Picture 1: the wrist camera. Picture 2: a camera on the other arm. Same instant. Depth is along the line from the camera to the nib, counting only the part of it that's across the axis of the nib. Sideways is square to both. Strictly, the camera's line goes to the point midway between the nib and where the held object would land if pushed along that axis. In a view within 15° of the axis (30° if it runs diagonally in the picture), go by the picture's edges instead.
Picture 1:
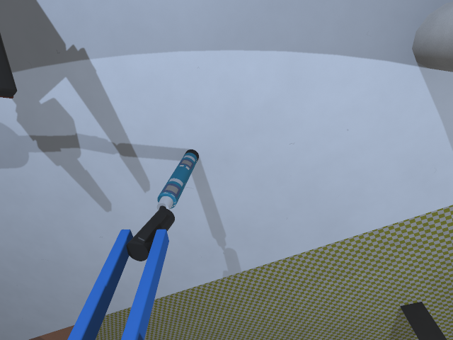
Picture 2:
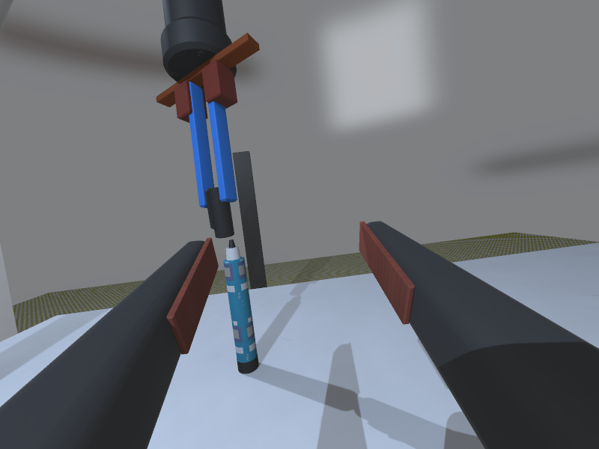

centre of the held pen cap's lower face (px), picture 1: [165, 216]
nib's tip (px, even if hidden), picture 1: [160, 213]
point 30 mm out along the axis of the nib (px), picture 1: [144, 240]
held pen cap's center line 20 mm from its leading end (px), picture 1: [153, 231]
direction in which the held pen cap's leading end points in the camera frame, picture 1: [0.21, -0.36, 0.91]
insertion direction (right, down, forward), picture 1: [0.10, -0.47, 0.87]
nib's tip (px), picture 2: [231, 239]
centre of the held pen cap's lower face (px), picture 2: [225, 235]
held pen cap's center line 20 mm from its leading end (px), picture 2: [221, 212]
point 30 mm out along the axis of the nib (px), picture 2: [226, 204]
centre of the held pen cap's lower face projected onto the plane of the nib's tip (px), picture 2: [225, 240]
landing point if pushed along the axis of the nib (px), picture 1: [167, 213]

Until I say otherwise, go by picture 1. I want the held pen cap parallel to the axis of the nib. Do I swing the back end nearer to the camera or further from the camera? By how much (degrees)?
3° further

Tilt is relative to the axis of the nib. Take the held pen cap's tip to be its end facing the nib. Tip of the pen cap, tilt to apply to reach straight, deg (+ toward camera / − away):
3°

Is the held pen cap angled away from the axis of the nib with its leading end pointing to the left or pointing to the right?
right

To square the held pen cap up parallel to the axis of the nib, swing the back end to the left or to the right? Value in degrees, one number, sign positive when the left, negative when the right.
-9

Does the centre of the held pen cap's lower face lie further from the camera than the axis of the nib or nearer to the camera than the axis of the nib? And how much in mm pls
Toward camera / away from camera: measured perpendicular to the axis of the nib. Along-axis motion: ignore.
3.2 mm nearer
